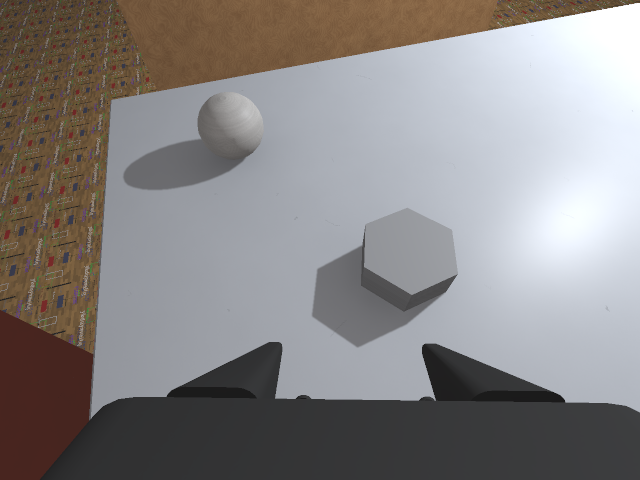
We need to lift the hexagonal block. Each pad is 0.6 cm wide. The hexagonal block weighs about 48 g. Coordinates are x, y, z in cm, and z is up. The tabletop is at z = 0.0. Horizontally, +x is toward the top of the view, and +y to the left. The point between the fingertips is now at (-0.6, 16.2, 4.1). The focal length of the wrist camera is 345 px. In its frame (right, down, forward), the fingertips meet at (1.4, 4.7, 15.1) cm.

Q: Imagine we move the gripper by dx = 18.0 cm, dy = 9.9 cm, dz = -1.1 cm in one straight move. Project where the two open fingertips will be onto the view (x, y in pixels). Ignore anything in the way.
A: (167, 113) and (247, 113)

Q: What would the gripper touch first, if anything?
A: The ball
